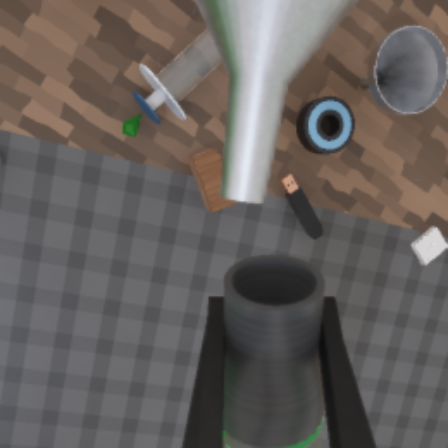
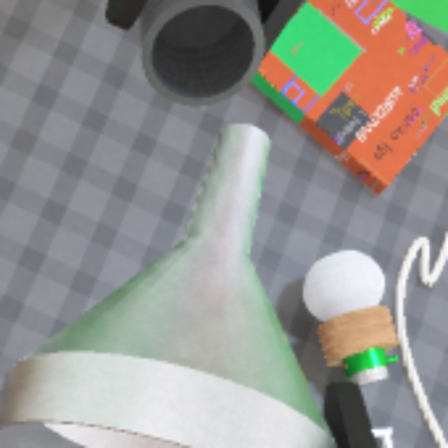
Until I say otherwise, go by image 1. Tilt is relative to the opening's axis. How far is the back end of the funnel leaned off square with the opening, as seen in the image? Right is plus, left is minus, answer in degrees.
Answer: 7.2°
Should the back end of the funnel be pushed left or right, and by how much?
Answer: Left, 7.2°
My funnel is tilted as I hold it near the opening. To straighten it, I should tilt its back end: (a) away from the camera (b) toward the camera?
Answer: b
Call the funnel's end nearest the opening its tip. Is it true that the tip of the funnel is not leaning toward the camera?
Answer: No
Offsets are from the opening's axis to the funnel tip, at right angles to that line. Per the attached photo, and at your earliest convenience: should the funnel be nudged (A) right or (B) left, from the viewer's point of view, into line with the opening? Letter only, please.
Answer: A
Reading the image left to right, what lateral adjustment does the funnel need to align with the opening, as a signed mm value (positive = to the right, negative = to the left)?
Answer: +7.0 mm
